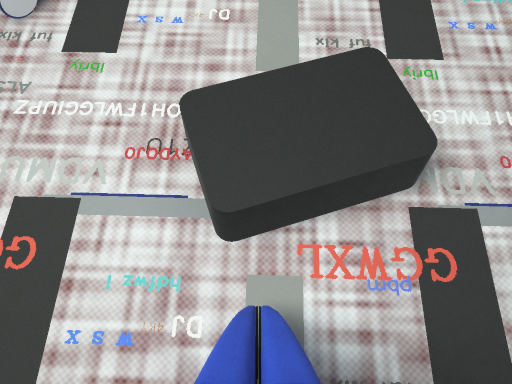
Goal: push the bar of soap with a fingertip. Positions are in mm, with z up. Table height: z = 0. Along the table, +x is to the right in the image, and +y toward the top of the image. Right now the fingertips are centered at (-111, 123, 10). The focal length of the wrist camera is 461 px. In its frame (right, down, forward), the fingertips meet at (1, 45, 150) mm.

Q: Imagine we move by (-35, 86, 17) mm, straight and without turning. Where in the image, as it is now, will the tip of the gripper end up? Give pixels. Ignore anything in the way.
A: (166, 91)

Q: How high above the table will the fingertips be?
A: 26 mm

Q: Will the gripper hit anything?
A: Yes

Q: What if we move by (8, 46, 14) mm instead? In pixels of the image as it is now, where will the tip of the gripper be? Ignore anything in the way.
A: (281, 184)

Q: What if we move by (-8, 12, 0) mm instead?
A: (233, 292)
